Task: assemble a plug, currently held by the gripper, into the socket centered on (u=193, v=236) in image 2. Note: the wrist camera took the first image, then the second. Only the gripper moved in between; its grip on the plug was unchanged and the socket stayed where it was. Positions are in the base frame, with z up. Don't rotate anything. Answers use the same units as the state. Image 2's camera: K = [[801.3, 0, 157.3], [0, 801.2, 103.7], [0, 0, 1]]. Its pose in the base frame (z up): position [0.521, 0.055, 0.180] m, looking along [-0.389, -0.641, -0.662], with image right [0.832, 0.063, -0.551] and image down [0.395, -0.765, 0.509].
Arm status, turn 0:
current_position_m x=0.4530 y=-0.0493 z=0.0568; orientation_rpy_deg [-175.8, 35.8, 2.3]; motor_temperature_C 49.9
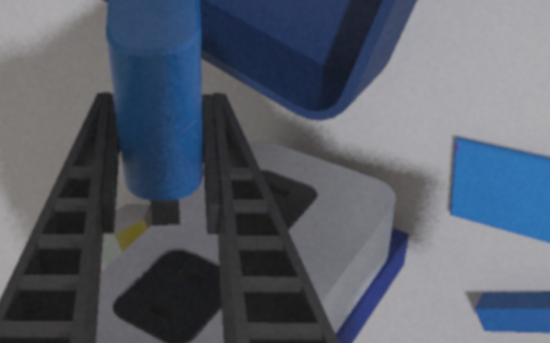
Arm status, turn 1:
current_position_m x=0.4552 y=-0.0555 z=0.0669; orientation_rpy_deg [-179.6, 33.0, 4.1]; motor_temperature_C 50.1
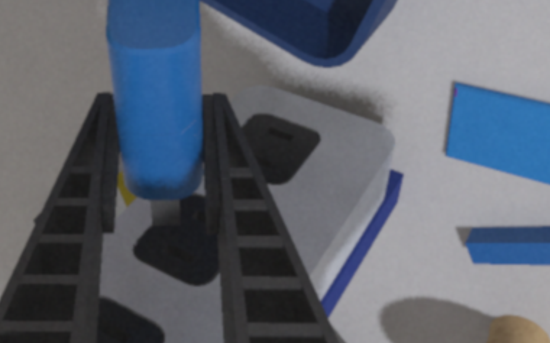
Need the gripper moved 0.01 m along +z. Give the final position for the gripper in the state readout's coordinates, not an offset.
x=0.4552 y=-0.0555 z=0.0769
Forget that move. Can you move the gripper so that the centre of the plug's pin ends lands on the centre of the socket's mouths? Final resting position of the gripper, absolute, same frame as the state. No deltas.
x=0.4631 y=-0.0627 z=0.0664
